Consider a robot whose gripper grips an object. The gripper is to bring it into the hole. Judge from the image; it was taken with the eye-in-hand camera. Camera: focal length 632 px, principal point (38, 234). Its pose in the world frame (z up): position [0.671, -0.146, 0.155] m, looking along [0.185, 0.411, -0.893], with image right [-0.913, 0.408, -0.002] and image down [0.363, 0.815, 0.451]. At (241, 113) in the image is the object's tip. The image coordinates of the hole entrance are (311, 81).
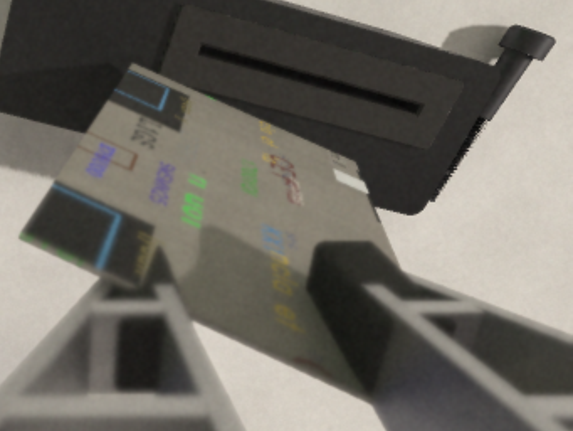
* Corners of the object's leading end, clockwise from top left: (138, 65), (349, 158), (346, 162), (136, 68)
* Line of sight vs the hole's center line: 26.1°
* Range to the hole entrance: 16.4 cm
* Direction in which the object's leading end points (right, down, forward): [0.27, -0.45, 0.85]
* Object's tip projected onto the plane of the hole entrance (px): (231, 103)
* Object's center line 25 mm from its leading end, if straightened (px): (279, 150)
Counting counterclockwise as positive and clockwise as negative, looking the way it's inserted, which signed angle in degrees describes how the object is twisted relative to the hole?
-5.7°
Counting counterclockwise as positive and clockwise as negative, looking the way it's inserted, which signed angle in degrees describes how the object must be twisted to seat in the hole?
5.7°
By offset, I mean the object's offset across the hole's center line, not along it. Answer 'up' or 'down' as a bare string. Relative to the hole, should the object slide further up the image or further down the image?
up
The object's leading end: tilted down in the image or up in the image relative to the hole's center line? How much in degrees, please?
Up, 1.1°
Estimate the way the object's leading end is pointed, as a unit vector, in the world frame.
[-0.26, 0.09, -0.96]
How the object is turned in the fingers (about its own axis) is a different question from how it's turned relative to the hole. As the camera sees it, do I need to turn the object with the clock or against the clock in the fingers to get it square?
against
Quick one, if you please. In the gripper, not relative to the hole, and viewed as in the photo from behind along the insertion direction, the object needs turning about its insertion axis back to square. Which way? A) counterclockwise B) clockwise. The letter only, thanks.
A
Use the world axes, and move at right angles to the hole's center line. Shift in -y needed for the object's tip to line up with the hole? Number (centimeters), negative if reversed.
-0.2
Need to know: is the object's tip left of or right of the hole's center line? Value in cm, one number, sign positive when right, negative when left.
-1.8
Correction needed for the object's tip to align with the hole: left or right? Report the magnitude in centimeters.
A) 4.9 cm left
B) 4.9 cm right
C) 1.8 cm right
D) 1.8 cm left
C
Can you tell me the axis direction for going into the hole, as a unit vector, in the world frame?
[0.00, 0.00, -1.00]
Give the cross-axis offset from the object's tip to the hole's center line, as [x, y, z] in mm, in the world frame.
[-18.5, 2.4, 0.0]
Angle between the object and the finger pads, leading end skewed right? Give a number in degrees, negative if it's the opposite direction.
+15.9
